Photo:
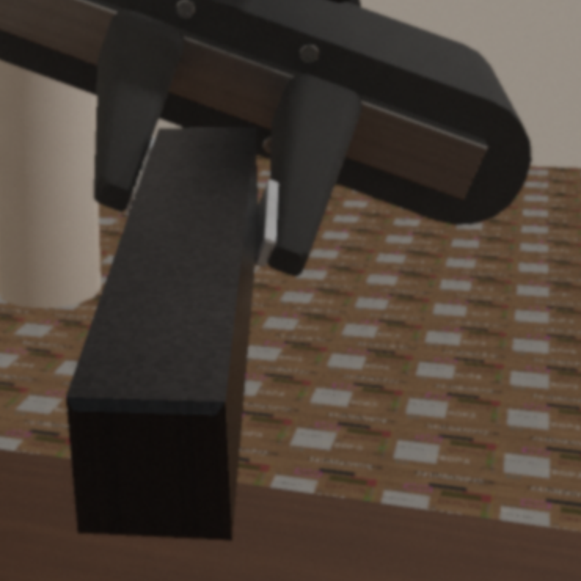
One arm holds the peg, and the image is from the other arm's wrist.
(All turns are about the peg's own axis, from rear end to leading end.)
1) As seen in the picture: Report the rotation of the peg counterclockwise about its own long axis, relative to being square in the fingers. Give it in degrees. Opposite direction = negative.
22
